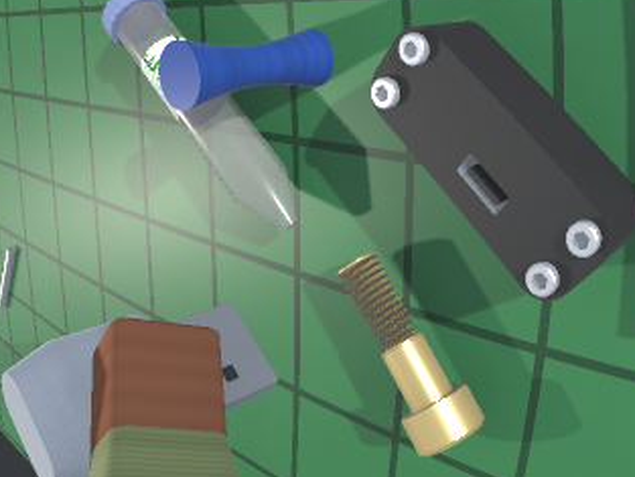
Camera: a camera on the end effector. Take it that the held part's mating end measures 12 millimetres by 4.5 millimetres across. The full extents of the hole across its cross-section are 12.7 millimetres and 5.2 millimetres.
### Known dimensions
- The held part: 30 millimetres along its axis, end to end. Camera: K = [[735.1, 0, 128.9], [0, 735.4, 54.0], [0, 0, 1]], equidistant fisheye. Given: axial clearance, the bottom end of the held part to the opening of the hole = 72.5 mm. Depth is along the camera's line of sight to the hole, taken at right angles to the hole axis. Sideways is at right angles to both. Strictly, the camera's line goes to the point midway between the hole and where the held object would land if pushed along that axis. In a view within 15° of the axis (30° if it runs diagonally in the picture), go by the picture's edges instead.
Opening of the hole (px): (482, 184)
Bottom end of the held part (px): (248, 347)
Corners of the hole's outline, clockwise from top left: (470, 152), (510, 199), (495, 216), (456, 170)
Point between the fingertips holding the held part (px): (129, 377)
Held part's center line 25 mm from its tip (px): (68, 416)
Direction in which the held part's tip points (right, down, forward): [0.86, -0.12, 0.50]
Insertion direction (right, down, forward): [0.85, -0.09, 0.53]
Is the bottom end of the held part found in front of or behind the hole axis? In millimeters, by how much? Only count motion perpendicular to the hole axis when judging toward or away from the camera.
In front, 7.4 mm
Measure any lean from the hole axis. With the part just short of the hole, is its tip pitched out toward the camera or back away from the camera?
Out toward the camera
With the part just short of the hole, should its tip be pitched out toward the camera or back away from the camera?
Back away from the camera
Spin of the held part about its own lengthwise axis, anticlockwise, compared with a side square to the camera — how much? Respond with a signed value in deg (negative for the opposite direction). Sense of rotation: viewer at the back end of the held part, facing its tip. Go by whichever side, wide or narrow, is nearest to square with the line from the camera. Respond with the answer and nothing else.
+14.2
